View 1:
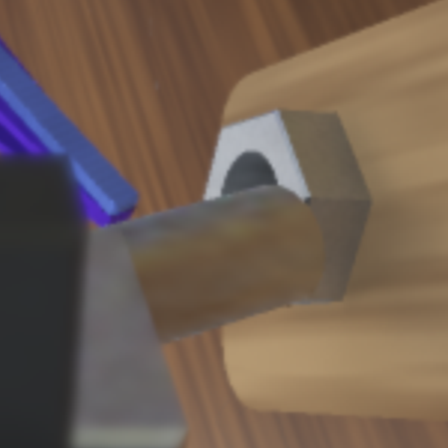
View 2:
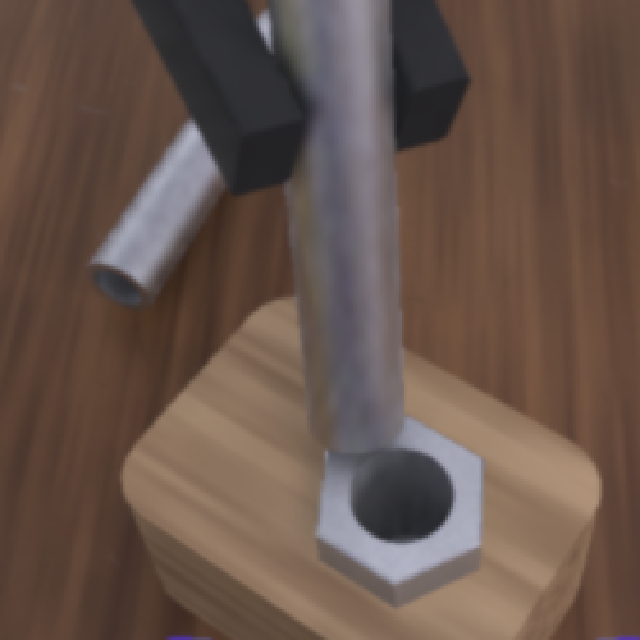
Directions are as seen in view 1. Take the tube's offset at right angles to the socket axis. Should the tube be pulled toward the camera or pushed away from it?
pushed
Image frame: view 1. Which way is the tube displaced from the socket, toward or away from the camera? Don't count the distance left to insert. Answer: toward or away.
toward
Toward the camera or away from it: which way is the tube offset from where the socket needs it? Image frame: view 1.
Toward
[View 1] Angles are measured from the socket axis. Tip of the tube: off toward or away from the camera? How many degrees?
Away, 13°
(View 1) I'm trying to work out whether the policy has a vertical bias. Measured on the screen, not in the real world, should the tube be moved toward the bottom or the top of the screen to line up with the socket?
Top
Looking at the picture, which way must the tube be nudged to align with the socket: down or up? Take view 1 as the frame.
Up
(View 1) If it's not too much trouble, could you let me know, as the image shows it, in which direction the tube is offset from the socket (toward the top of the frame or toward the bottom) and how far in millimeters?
Toward the bottom of the frame, 3.7 mm
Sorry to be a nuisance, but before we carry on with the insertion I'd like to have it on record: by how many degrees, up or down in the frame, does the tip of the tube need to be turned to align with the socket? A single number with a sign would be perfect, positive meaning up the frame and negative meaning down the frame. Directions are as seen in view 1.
-13°
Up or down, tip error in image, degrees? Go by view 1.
Up 13°
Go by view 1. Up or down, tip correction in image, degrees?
Down 13°
